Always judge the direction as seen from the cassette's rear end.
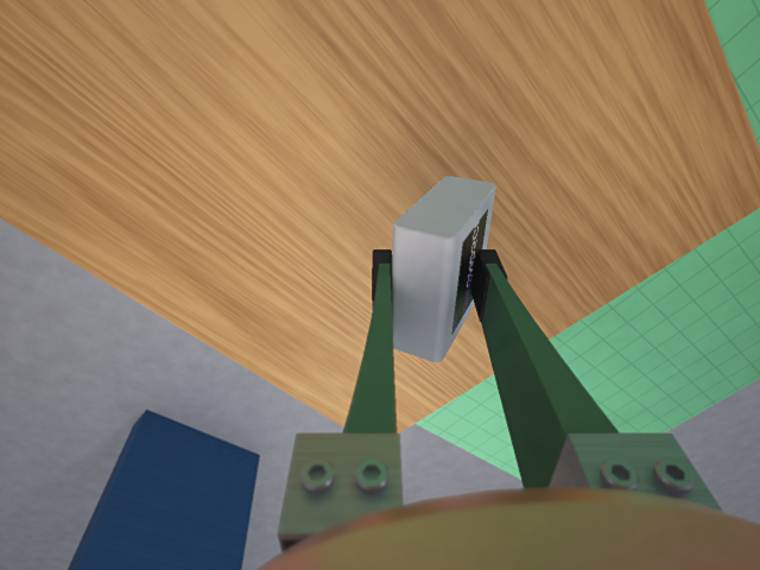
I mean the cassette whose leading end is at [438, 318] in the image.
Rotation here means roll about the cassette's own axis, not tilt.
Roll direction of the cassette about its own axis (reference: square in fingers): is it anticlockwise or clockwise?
clockwise
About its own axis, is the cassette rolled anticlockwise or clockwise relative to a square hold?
clockwise
